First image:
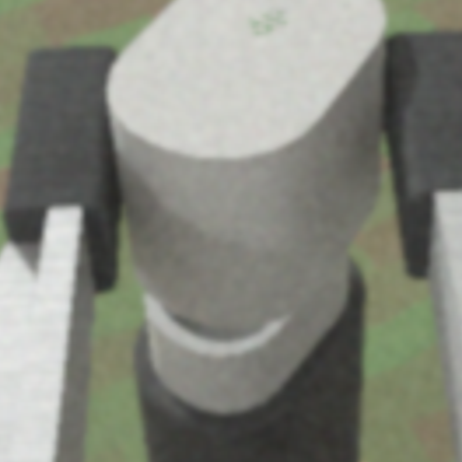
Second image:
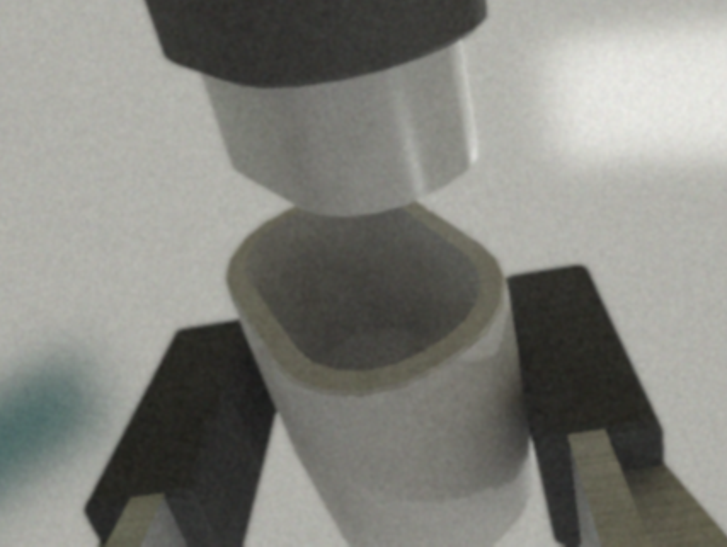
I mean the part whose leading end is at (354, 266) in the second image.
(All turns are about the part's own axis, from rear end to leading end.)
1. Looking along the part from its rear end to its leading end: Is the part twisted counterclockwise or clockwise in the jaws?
clockwise
